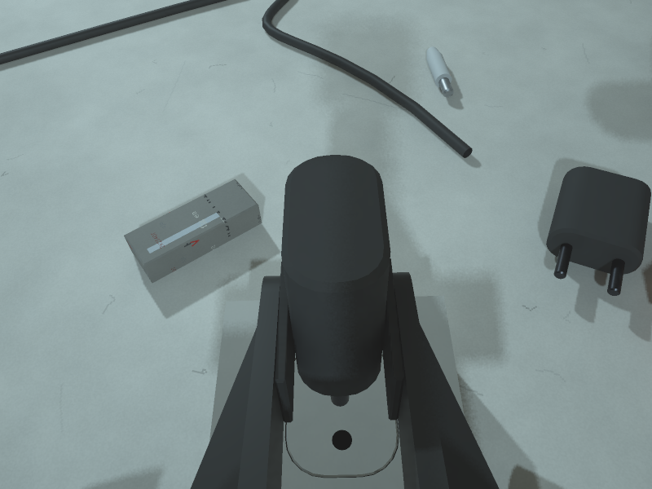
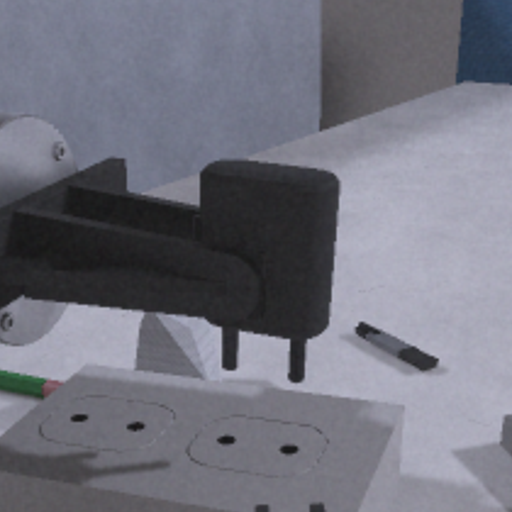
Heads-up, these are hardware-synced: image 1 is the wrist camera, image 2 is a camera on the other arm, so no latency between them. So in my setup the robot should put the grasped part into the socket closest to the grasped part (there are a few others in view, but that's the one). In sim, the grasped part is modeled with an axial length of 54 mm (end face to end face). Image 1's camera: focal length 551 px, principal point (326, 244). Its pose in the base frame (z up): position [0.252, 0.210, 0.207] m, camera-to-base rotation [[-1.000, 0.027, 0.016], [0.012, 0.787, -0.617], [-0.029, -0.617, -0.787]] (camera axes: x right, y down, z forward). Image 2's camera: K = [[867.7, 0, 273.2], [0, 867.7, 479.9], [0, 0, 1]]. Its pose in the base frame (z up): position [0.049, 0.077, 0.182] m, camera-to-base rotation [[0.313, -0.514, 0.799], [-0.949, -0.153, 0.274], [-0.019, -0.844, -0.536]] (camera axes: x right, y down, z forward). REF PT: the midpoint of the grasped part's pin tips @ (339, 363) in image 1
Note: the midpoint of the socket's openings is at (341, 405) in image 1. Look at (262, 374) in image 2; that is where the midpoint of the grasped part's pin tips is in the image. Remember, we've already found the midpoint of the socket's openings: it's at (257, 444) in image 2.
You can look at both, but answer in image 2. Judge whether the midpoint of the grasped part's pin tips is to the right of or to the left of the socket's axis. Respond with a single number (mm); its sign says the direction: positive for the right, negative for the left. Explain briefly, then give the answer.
Lower end at (262, 374), socket at (257, 444)
Gap along the axis ≈ 22.3 mm
Pushed straight in, it lands at (264, 445)
Its miss has a component of 7.1 px to the right
Scale that way ≈ 3.5 px/mm
Offset = 7.1 / 3.5 = 2.0 mm
Final answer: 2.0

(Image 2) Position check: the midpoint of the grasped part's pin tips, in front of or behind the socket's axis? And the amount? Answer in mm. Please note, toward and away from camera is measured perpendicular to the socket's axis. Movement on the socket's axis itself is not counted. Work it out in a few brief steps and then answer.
Image 2: lower end at (262, 374), socket at (257, 444)
Image 1: lower end at (339, 363), socket at (341, 405)
Let g be the gap along the axis, d the offset away from image 2's camera, and s the offset to the right in image 2
s ≈ 2.0 mm
In image 2 it looks 19.1 mm out along the axis: 0.87 g + 0.5 d = 19.1
In image 1 it looks -0.3 mm across the axis (right is positive): -0.94 d - 0.35 s = -0.3
Solving: g = 22.2 mm, d = -0.4 mm
Final answer: in front, 0.4 mm

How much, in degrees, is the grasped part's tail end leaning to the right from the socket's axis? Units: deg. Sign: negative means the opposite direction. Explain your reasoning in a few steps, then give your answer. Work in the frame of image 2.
Lower end at (262, 374)
50 mm back along its center line: (269, 186)
If it were straight, that would be at (257, 185)
The difference has a component of 12.1 px to the right
At about 4.15 px/mm, that's 12.1 / 4.15 = 2.9 mm
Its tail end leans asin(2.9 / 50) = 3° that way, so its lower end points to the left
Final answer: 3

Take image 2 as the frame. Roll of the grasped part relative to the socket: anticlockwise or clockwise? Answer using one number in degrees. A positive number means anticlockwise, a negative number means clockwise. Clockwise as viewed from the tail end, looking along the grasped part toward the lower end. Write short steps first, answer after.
Across its lower end, its midline runs from (222, 367) to (303, 381)
Matched to the socket, that would run from (222, 367) to (303, 381)
So it's rolled about 0°
Final answer: 0

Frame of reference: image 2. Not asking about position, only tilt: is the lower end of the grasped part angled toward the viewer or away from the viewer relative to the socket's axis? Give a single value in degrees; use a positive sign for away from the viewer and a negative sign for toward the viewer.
1

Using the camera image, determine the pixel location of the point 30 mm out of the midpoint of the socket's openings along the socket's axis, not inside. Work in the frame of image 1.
(340, 356)

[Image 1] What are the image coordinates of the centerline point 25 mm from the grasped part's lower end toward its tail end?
(337, 305)

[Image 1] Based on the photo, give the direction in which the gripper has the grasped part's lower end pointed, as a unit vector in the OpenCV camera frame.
[0.03, 0.66, 0.75]

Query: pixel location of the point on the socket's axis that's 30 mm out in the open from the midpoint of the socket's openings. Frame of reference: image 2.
(254, 347)

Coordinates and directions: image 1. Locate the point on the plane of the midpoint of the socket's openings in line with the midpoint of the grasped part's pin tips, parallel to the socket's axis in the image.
(339, 398)
